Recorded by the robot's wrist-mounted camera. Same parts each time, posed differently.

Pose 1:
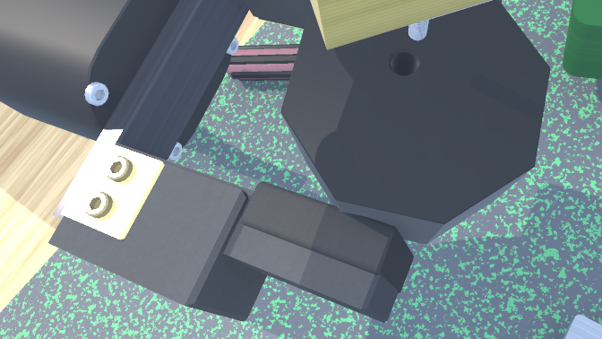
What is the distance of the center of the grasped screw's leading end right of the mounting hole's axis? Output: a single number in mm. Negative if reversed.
1.5
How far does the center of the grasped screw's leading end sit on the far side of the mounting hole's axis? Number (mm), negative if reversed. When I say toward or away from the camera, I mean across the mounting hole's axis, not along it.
2.6
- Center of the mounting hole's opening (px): [404, 62]
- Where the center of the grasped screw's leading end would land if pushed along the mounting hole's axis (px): [414, 49]
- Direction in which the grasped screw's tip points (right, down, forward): [0.00, 0.23, 0.97]

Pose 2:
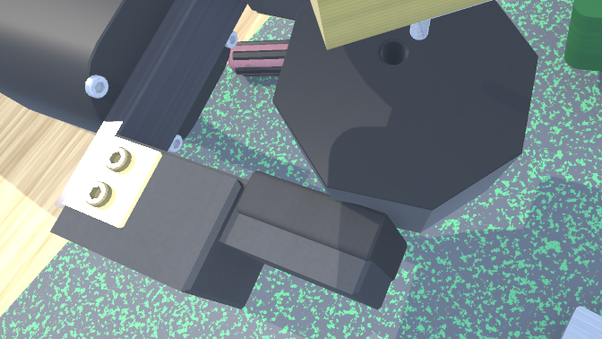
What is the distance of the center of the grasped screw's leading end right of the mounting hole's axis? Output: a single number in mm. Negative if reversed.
4.0
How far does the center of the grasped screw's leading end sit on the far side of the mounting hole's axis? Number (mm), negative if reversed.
0.5
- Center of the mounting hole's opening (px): [393, 52]
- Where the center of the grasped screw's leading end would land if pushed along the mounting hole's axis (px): [416, 51]
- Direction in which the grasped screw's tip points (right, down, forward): [0.02, 0.22, 0.98]

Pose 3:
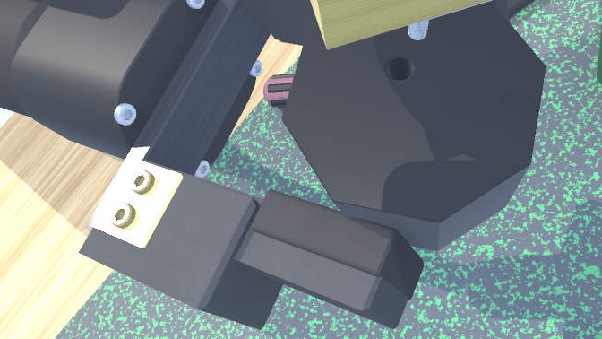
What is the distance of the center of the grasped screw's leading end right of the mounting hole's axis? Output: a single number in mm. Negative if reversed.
3.5
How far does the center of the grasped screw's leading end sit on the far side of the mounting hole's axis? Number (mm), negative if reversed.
1.5
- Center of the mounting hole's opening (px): [399, 67]
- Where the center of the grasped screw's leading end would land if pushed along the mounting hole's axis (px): [418, 57]
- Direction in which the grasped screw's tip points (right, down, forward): [0.00, 0.23, 0.97]
